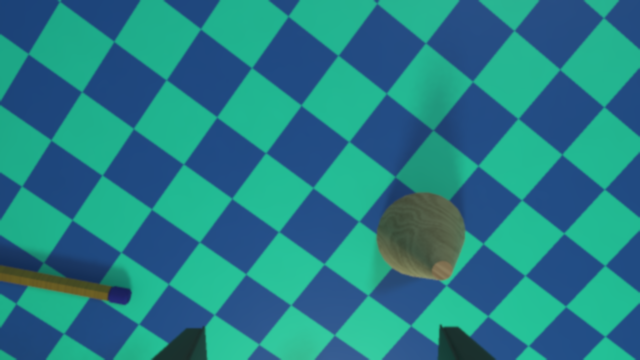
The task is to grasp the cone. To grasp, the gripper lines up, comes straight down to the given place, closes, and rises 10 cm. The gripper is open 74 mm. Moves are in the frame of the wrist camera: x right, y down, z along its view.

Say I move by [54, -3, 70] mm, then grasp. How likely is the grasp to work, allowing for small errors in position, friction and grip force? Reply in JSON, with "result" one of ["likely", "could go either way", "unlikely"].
{"result": "unlikely"}
